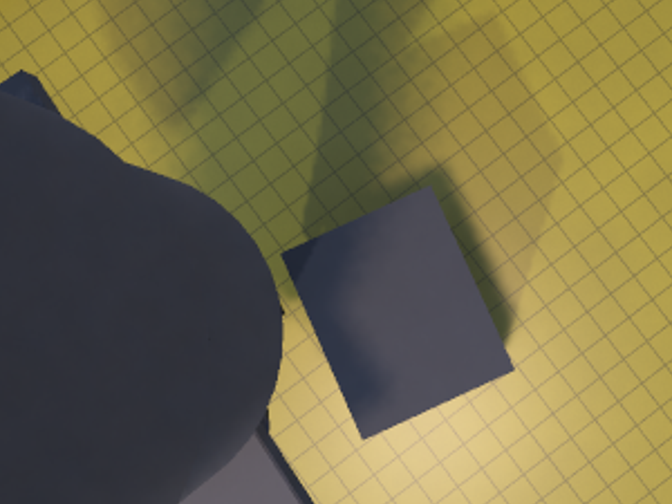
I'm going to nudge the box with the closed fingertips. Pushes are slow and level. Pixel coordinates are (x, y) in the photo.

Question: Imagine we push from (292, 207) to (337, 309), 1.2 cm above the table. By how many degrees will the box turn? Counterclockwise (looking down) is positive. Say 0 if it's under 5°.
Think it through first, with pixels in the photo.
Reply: In the photo, it goes mostly down.
The center of mass is at (404, 307).
The push's line passes left of the center of mass.
Pushing down, left of the center of mass, turns it counterclockwise.
Answer: 30
